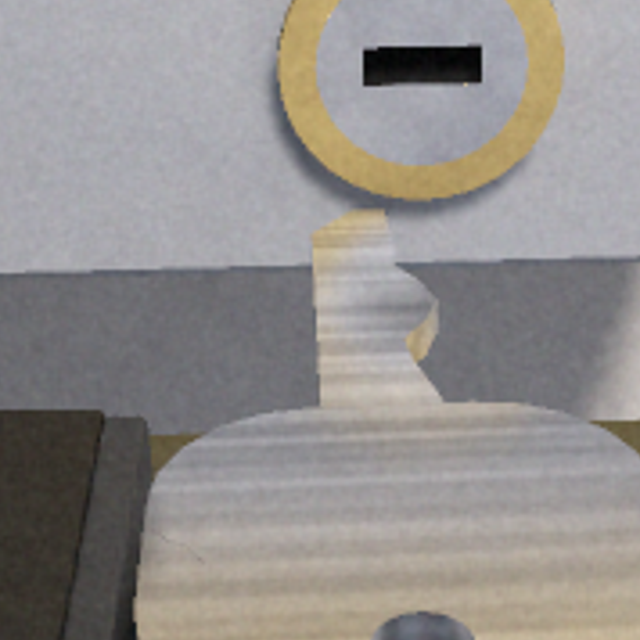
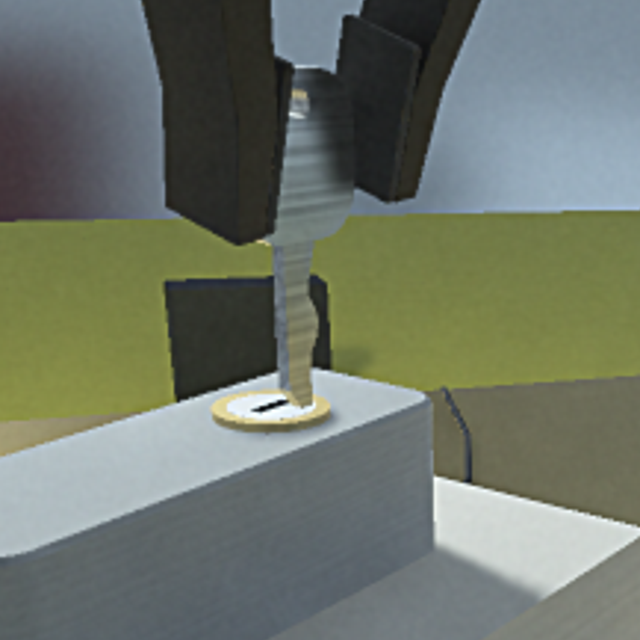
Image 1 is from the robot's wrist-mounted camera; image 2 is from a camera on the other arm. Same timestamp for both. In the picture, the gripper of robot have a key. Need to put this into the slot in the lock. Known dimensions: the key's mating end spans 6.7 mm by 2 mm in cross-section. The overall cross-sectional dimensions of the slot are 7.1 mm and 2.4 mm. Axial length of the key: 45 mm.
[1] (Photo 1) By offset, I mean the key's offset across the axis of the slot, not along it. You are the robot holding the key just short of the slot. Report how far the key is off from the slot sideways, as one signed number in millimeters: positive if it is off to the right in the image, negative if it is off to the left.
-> -5 mm

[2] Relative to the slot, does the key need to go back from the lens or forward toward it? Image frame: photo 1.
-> Forward toward the lens, 9 mm.

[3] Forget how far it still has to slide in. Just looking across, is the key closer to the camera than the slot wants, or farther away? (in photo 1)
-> farther away
